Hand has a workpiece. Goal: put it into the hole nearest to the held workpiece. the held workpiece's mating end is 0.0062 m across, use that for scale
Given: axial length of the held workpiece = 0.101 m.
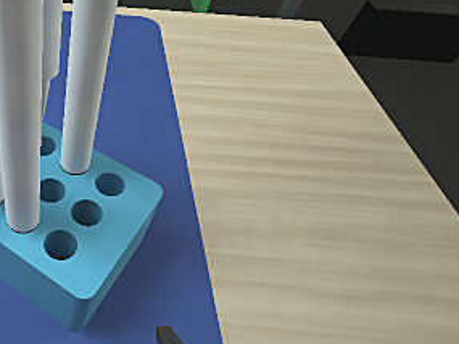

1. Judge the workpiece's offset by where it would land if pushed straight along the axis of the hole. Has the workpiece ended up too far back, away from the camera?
Yes
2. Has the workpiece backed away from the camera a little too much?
Yes
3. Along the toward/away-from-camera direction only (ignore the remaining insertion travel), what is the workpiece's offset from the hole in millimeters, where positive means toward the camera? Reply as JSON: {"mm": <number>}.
{"mm": -2}
